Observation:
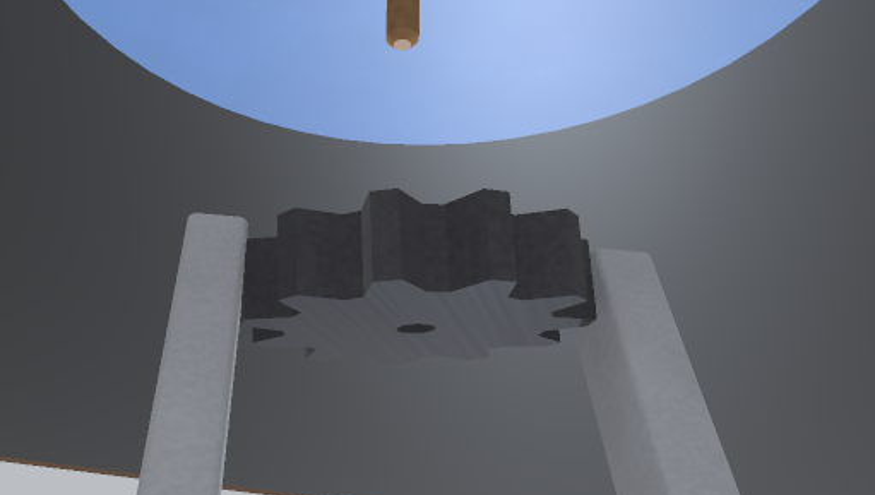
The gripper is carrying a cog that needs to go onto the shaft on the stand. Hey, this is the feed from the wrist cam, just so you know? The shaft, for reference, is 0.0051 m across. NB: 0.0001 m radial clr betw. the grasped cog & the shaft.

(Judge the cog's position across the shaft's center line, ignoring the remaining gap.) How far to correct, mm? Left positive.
1.8 mm

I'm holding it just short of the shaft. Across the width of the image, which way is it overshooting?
To the right.

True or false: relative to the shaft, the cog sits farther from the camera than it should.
True

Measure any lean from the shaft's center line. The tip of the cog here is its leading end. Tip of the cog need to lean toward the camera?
No

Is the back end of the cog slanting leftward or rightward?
It slants rightward.

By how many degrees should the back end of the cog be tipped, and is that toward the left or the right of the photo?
3°, toward the left.
